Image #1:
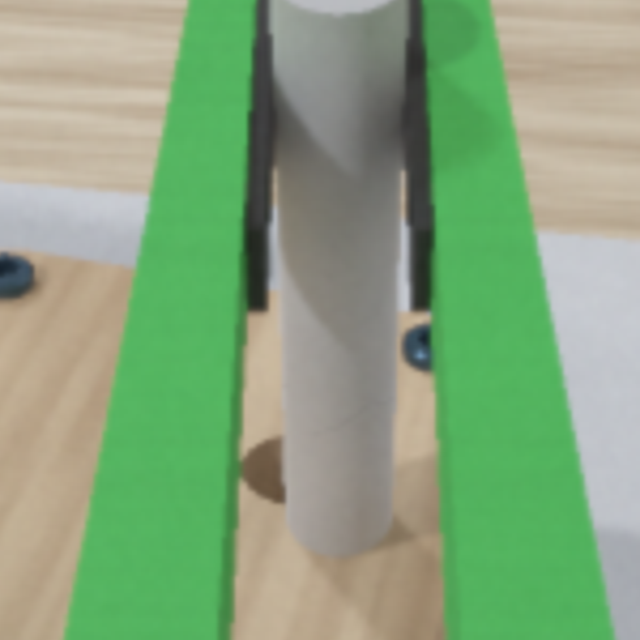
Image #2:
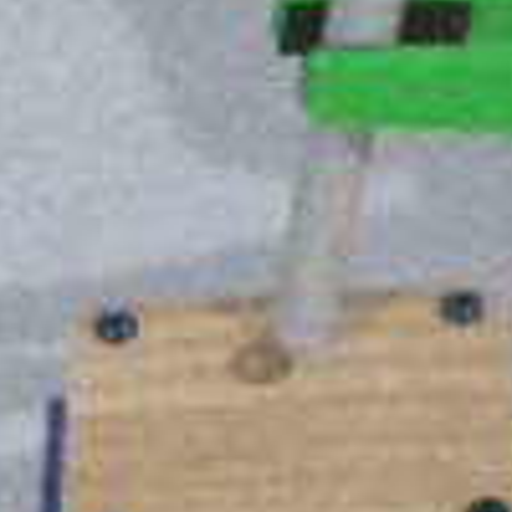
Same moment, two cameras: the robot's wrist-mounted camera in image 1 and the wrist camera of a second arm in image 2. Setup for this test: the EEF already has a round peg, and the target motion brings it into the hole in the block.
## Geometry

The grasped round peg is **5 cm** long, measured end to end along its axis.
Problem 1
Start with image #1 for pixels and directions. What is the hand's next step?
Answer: Swing the round peg's top 2 degrees to the right and 12 degrees further from the camera, pivoting on its leading end. Move the round peg 3.6 mm to the left and 5.7 mm further from the camera. Then push it straight in.
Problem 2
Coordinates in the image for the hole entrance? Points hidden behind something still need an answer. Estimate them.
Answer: [293, 469]
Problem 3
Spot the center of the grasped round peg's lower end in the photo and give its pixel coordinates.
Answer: [339, 512]
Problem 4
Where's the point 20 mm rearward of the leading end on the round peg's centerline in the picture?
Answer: [339, 327]
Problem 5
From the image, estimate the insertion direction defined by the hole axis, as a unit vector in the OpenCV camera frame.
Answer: [-0.05, 0.88, 0.47]
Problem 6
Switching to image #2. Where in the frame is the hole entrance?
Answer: [260, 363]
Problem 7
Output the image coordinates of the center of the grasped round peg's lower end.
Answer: [299, 331]
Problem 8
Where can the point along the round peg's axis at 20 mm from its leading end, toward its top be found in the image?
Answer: [327, 197]
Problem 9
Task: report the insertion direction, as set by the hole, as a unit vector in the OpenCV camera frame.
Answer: [0.05, 0.82, 0.58]
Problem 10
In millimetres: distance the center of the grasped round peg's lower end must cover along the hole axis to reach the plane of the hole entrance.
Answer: 1.0 mm
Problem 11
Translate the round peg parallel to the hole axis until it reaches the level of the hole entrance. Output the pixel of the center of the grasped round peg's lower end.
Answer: [300, 337]
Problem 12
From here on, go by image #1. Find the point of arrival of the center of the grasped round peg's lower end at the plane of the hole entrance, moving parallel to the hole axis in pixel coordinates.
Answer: [338, 522]
